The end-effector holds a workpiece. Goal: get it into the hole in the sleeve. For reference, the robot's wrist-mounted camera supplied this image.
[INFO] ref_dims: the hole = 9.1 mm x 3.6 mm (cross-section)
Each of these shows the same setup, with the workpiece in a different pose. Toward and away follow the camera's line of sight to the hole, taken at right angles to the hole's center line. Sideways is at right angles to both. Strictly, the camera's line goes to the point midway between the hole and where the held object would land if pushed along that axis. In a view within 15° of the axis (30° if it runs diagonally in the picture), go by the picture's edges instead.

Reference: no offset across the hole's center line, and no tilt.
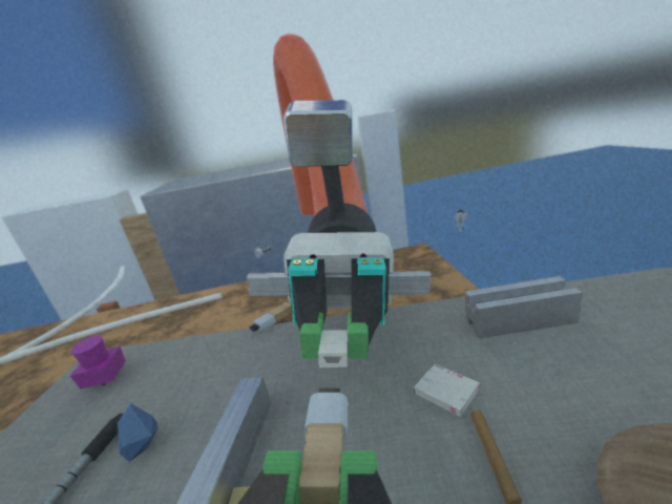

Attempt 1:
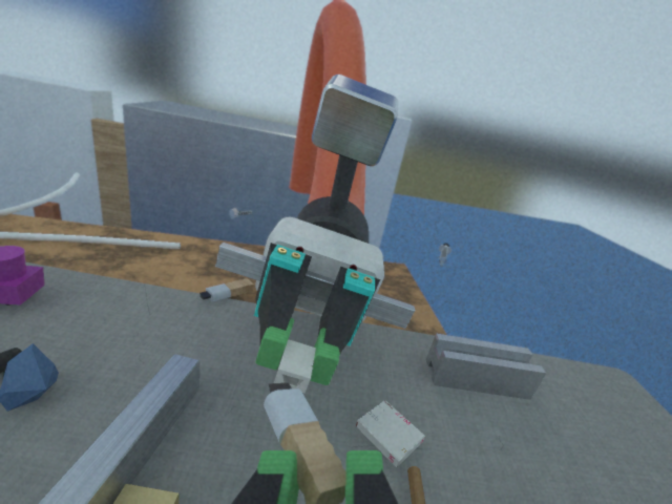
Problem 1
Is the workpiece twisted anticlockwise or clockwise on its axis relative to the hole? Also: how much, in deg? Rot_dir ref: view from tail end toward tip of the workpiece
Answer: 2 degrees clockwise

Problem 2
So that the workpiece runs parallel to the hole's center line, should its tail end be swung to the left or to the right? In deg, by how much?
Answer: 32 degrees left

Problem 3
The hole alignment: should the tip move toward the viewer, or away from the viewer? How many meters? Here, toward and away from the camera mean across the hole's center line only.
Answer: 0.0003 m away

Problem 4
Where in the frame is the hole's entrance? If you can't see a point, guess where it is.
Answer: (291, 381)

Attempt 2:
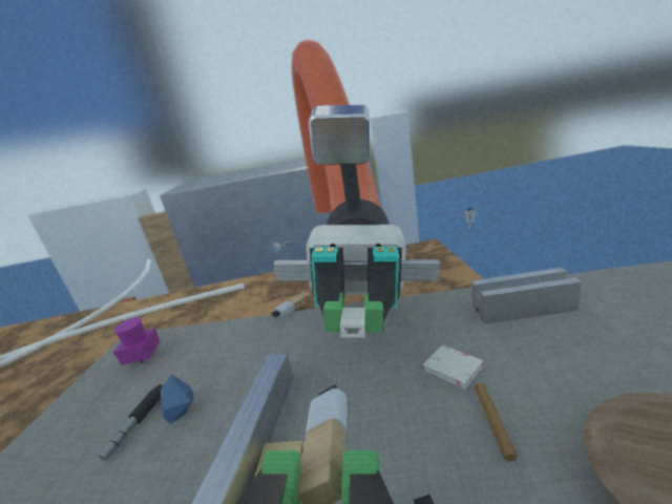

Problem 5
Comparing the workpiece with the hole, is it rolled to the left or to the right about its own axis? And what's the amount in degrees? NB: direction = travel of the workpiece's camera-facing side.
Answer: 32 degrees left

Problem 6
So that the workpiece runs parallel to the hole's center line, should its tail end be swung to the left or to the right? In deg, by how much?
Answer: 2 degrees left

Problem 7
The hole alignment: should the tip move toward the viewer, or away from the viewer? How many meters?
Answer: 0.0020 m toward

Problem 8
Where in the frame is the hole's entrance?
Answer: (352, 331)

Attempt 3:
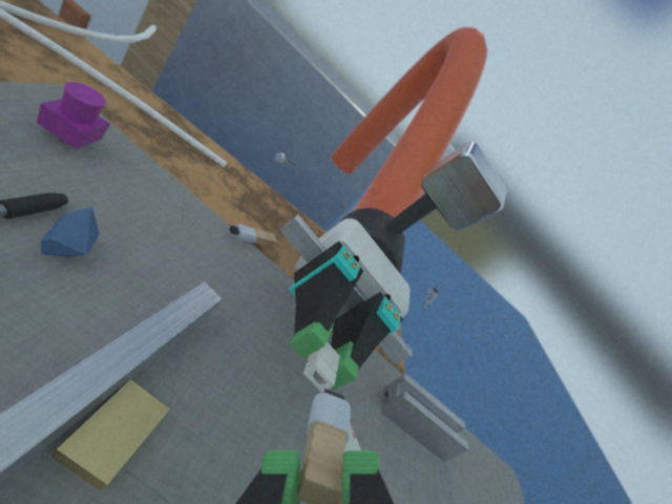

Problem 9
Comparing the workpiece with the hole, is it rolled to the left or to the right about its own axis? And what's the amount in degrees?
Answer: 29 degrees left

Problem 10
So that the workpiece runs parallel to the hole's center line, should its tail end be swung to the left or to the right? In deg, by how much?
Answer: 1 degree left

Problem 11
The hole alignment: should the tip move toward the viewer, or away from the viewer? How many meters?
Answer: 0.0072 m away

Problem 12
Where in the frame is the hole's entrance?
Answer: (318, 379)

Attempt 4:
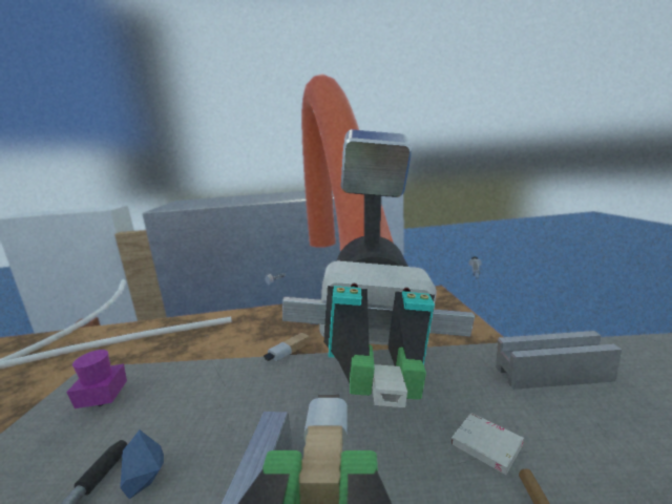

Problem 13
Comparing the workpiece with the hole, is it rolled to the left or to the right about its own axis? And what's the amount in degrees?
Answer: 6 degrees left

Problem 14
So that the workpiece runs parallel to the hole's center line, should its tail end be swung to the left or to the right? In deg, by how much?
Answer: 0 degrees

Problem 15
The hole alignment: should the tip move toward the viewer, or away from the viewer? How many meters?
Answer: 0.0055 m away

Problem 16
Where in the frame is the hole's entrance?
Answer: (390, 398)

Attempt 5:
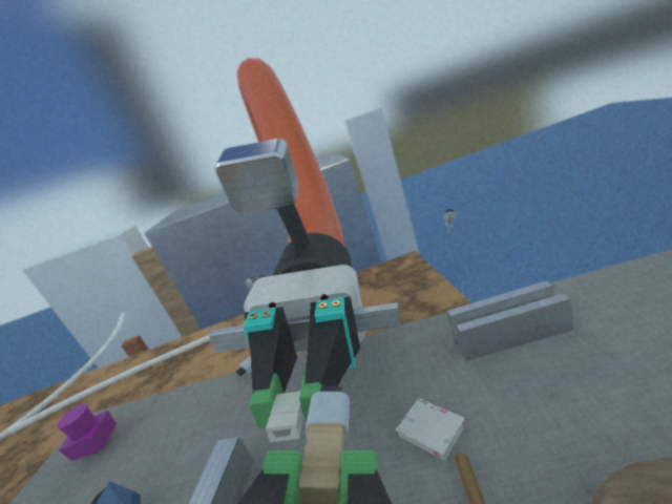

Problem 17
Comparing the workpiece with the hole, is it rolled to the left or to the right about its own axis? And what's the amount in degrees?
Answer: 9 degrees right

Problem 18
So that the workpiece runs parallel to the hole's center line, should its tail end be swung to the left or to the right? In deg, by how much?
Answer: 1 degree right

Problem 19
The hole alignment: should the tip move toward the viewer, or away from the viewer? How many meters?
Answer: 0.0283 m away

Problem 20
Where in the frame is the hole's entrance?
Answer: (282, 433)

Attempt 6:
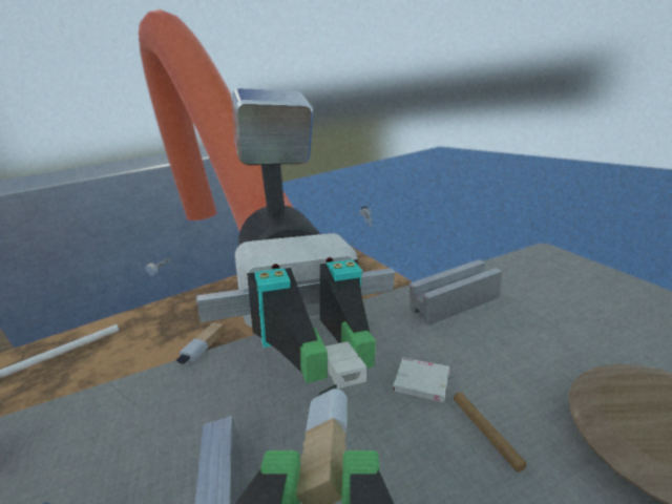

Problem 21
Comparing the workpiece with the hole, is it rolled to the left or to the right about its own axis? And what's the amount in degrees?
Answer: 30 degrees left

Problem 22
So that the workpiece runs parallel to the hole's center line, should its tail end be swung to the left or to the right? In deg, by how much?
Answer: 20 degrees right

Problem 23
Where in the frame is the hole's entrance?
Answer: (352, 377)
